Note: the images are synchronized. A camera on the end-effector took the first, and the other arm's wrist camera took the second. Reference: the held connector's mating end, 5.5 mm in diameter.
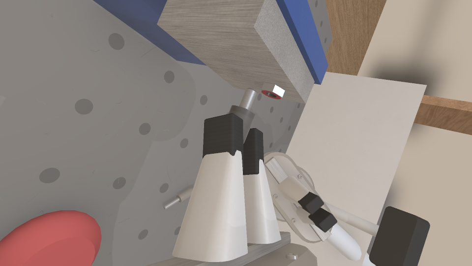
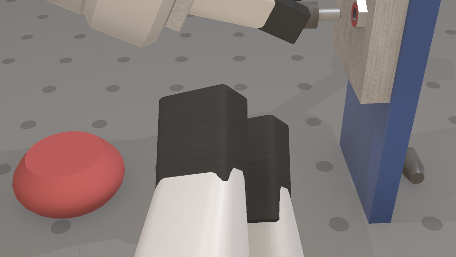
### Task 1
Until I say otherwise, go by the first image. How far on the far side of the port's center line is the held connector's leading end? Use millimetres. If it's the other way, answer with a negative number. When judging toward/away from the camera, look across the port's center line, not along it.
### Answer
-7.5
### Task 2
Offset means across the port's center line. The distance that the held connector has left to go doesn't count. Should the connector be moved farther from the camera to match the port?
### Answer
Yes
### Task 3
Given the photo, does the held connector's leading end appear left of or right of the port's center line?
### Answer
Left
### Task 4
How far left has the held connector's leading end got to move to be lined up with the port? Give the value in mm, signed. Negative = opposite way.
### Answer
-9.8
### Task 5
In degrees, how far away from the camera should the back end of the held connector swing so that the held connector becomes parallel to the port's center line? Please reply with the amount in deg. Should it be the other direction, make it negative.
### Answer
0.6
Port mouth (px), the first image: (271, 94)
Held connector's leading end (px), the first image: (251, 89)
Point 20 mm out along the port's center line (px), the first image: (256, 130)
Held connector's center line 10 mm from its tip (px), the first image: (244, 108)
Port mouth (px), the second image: (354, 14)
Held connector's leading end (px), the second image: (340, 14)
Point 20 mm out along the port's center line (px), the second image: (308, 15)
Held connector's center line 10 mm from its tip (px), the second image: (318, 14)
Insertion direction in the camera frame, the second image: [1.00, -0.03, 0.03]
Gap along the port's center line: 3.1 mm
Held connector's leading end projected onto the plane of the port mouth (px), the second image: (347, 14)
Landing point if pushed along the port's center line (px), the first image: (254, 83)
